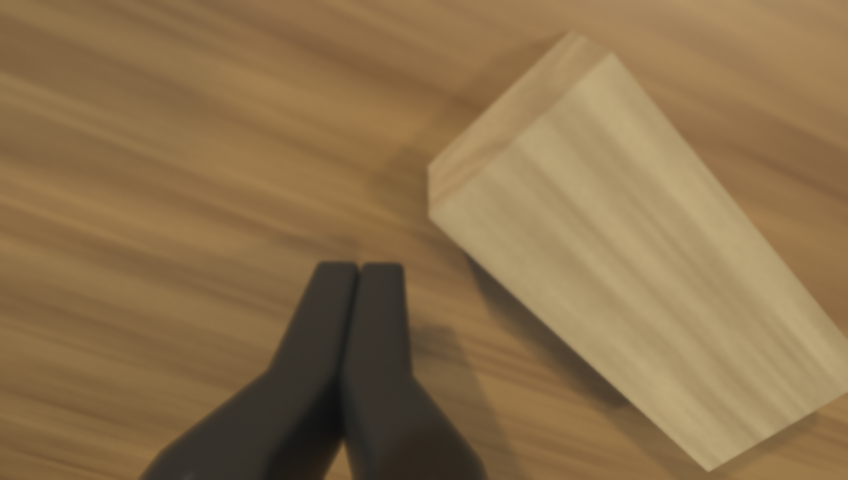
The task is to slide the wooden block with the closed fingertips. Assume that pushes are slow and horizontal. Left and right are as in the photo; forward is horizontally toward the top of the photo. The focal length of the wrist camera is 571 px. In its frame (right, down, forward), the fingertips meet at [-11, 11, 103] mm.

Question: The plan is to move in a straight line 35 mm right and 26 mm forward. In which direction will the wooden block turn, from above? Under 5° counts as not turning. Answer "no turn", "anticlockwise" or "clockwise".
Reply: clockwise

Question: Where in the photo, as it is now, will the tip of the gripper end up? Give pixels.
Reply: [569, 164]

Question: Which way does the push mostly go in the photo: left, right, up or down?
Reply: right

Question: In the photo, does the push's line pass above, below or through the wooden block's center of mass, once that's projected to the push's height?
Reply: Above it

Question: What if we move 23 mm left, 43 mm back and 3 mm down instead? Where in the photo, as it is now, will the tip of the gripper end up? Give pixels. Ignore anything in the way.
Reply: [266, 455]
